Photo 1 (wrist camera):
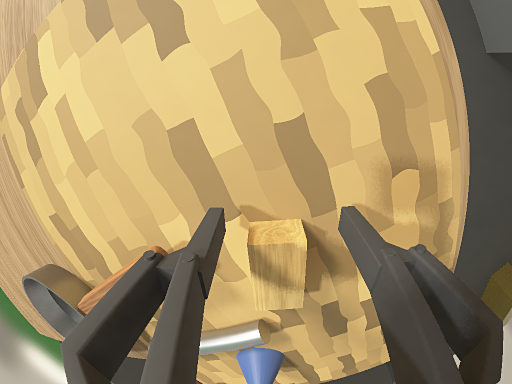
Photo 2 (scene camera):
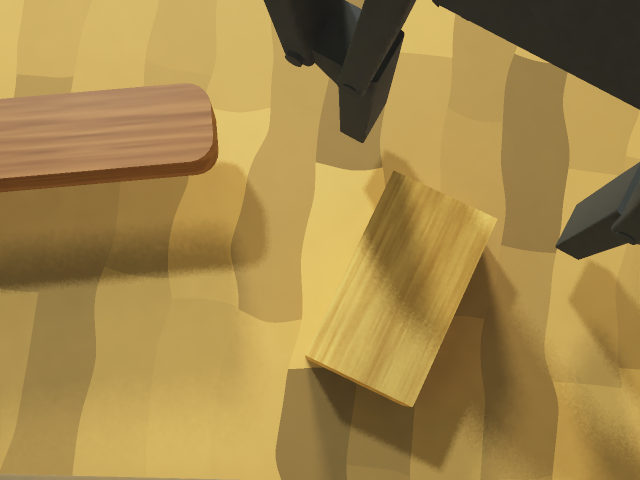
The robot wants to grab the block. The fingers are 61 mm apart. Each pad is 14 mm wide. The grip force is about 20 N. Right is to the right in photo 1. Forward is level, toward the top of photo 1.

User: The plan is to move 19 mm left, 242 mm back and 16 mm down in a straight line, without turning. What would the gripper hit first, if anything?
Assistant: The steel rod
